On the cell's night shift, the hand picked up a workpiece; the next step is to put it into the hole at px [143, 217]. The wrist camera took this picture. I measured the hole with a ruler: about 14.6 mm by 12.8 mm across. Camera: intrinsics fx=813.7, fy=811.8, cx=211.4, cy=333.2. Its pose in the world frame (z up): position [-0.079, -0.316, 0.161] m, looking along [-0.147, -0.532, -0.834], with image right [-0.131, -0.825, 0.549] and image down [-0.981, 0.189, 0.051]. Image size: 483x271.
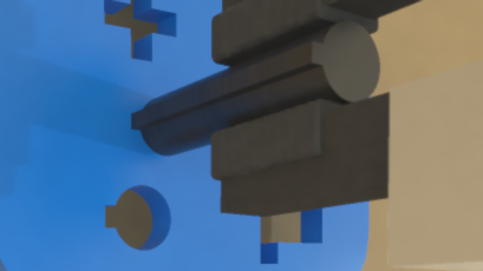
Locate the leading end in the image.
(165, 126)
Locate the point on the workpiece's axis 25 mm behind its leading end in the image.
(241, 100)
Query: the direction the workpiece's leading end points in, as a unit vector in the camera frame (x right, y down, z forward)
[-0.56, -0.03, 0.83]
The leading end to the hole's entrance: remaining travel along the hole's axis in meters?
0.0021 m
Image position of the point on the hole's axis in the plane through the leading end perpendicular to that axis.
(148, 217)
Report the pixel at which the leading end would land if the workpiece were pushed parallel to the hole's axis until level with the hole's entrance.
(159, 128)
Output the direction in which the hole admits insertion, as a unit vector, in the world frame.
[0.00, 0.00, -1.00]
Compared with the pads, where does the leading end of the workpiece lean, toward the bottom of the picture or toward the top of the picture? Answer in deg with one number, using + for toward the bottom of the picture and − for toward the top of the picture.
0
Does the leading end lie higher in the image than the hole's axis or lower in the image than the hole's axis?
Higher
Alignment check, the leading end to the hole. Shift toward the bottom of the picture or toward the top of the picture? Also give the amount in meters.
Down, 0.0161 m
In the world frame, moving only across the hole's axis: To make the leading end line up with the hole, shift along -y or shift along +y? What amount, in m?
+y, 0.0065 m
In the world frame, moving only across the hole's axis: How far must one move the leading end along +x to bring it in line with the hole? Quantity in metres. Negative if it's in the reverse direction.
-0.0169
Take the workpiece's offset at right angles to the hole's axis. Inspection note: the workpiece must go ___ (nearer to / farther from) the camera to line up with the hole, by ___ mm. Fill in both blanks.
Nearer to, 8.4 mm
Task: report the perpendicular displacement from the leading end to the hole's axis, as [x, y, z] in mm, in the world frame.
[-16.9, 6.5, 0.0]
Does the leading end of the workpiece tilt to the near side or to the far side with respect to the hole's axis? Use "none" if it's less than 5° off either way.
none
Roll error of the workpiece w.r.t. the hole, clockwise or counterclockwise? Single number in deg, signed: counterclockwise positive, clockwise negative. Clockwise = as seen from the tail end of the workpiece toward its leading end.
-2
